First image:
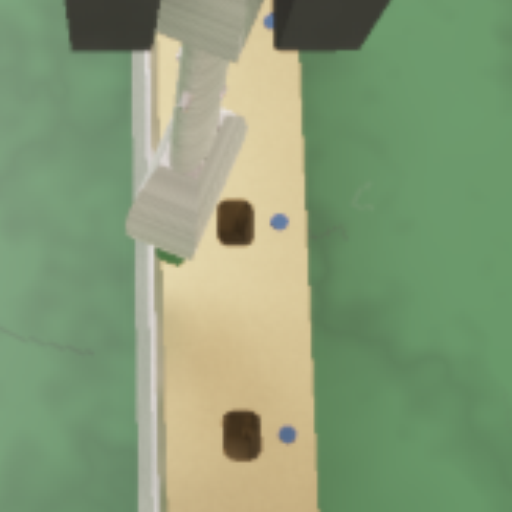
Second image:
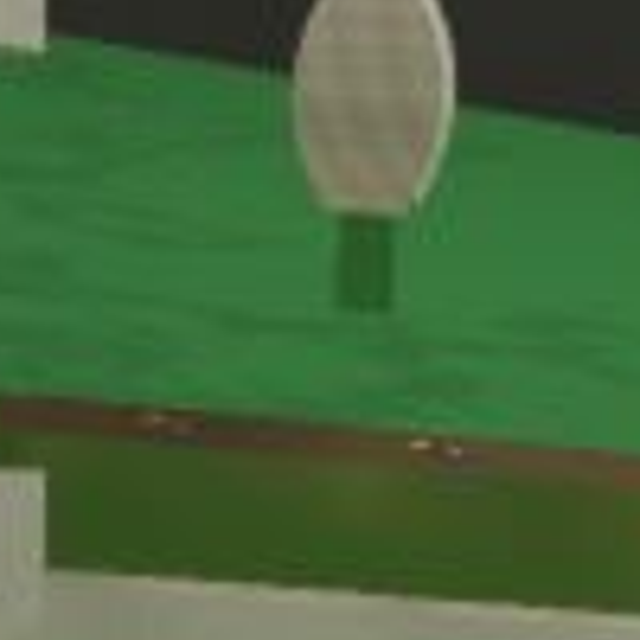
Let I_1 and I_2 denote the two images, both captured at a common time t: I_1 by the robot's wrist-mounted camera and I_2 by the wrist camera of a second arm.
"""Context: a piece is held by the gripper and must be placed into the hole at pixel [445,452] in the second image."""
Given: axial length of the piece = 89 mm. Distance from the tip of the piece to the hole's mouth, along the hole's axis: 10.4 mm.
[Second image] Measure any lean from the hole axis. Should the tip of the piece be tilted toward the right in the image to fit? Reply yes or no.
no

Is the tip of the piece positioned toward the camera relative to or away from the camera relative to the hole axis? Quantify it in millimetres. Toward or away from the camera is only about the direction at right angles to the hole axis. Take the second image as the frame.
5.6 mm away

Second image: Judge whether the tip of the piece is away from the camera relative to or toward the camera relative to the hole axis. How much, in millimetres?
5.6 mm away

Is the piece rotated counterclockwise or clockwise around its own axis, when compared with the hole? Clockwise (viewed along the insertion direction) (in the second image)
clockwise

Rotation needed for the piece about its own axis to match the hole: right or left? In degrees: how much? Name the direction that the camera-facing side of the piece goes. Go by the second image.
24° right
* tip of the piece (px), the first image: [176, 242]
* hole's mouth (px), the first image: [235, 222]
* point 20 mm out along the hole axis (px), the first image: [259, 140]
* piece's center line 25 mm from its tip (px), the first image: [190, 156]
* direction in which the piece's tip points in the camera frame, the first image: [0.06, 0.16, 0.99]
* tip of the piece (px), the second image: [365, 310]
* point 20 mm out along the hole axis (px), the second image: [480, 224]
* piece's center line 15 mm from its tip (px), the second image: [372, 138]
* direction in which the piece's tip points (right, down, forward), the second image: [-0.06, 0.98, 0.16]
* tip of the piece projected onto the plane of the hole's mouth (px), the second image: [348, 426]
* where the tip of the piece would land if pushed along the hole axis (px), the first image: [168, 280]
